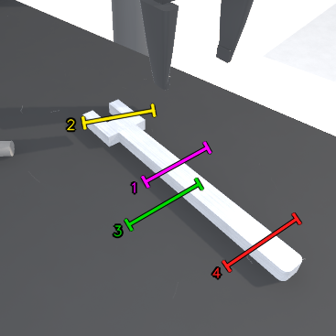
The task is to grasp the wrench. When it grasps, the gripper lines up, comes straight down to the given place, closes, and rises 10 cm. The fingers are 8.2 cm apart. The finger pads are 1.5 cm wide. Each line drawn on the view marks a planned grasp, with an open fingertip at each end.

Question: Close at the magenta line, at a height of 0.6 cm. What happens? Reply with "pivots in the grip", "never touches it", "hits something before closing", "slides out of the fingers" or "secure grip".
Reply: secure grip
